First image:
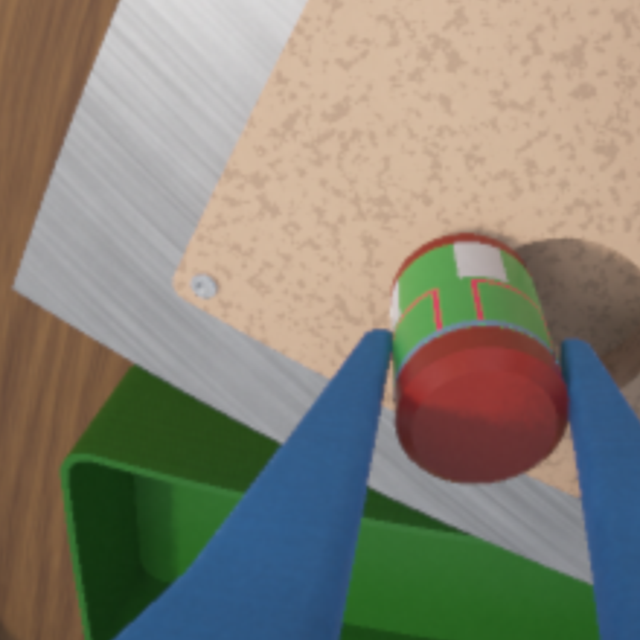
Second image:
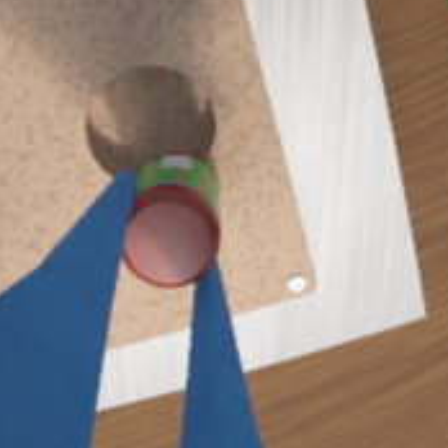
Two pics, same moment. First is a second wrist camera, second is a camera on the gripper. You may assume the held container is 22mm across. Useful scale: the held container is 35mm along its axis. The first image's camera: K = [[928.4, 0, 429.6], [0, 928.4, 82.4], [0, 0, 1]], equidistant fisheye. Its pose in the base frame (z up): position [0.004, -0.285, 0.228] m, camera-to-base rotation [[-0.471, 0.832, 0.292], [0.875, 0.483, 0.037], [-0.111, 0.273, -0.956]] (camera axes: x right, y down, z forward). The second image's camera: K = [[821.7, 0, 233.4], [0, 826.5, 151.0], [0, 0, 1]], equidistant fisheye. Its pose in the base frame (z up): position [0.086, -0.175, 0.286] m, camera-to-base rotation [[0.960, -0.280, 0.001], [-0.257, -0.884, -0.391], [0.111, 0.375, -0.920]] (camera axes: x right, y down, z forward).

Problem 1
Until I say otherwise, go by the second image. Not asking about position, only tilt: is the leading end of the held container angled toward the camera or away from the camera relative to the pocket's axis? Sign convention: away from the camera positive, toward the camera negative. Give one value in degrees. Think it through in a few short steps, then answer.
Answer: If it were straight, the held container would be seen about 25° from end-on
It's seen about 18° from end-on
Its rear end leans 25 - 18 = 7° toward the camera, so its leading end points away from the camera
=> 7
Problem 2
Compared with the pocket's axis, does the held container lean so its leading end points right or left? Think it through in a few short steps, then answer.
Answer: Leading end at [177, 192]
30 mm back along its center line: [169, 235]
If it were straight, that would be at [184, 251]
The difference has a component of 13.4 px left
At about 4.64 px/mm, that's 13.4 / 4.64 = 2.9 mm
Its rear end leans asin(2.9 / 30) = 6° that way, so its leading end points right
=> Right
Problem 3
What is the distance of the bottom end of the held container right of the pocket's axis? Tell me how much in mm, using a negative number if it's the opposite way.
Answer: 5.3
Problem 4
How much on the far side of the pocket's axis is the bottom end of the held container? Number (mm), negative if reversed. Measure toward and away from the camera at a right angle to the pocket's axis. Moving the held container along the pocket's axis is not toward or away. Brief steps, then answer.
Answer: The second image: leading end at [177, 192], pocket at [150, 129]
The first image: leading end at [460, 290], pocket at [561, 327]
Let g be the gap along the axis, d the offset away from the second image's camera, and s the offset to the right in the second image
s ≈ 5.3 mm
In the second image it looks 16.0 mm out along the axis: 0.35 g + 0.94 d - 0.04 s = 16.0
In the first image it looks -6.3 mm out along the axis: 0.51 g - 0.61 d + 0.6 s = -6.3
Solving: g = 1.4 mm, d = 16.7 mm
=> 16.7
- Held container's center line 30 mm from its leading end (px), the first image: [480, 404]
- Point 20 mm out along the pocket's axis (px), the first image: [563, 398]
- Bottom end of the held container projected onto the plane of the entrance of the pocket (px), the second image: [177, 189]
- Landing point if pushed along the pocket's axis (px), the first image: [461, 285]
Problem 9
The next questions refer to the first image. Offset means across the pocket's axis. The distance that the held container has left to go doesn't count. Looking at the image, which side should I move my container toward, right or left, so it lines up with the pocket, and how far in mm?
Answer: Right, 16.2 mm
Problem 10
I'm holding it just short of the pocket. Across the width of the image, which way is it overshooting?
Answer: To the left.
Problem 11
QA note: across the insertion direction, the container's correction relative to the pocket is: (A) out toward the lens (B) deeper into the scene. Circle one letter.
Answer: B
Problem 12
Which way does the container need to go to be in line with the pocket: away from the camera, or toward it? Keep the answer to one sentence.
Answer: It needs to go away from the camera.
